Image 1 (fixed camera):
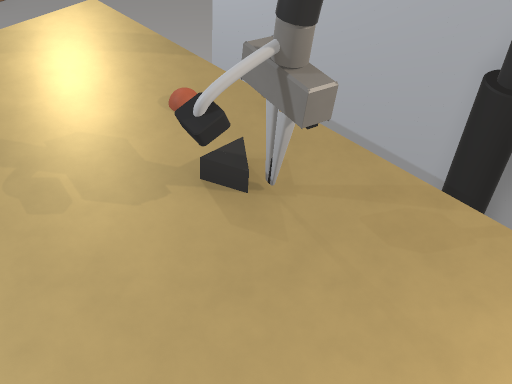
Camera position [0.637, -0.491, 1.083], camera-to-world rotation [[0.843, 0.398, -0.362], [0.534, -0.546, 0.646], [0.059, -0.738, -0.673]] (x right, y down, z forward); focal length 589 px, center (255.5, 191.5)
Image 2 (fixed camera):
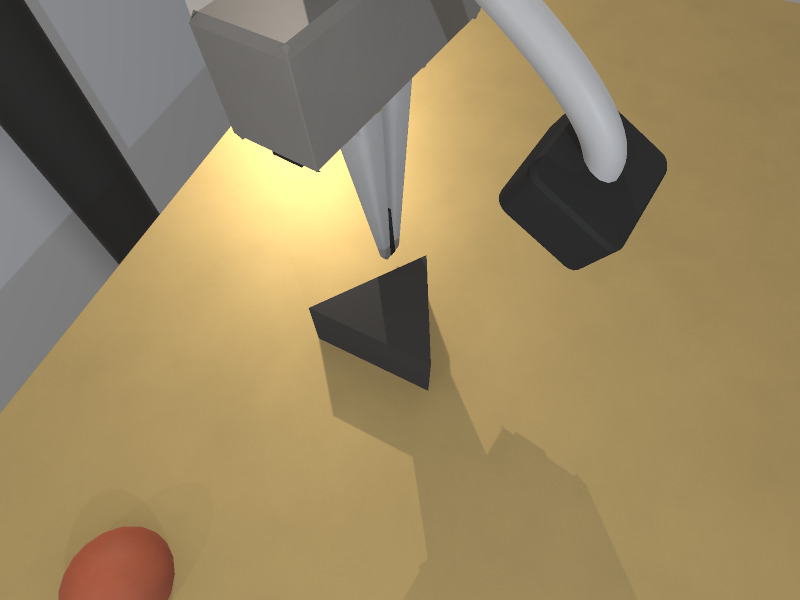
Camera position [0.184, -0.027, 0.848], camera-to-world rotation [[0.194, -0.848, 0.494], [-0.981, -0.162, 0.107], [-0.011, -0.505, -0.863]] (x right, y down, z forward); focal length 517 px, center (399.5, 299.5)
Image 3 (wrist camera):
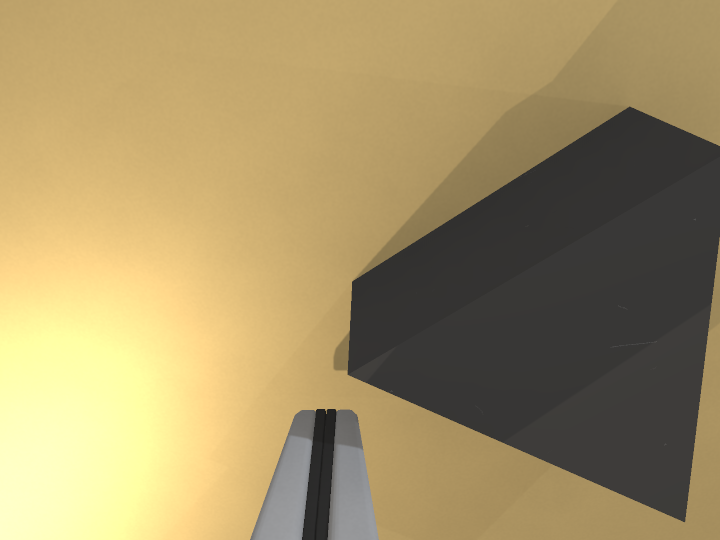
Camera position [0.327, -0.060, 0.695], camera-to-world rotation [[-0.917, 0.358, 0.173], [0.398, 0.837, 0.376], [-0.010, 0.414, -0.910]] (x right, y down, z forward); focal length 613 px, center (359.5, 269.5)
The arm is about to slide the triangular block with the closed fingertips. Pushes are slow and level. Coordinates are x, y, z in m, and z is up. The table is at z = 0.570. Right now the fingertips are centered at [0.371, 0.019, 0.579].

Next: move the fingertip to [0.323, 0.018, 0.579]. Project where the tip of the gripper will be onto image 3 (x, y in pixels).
[527, 344]

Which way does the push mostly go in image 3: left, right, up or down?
right

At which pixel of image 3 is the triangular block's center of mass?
[553, 314]

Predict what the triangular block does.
It slides, and turns counterclockwise by about 20° (seen from above).
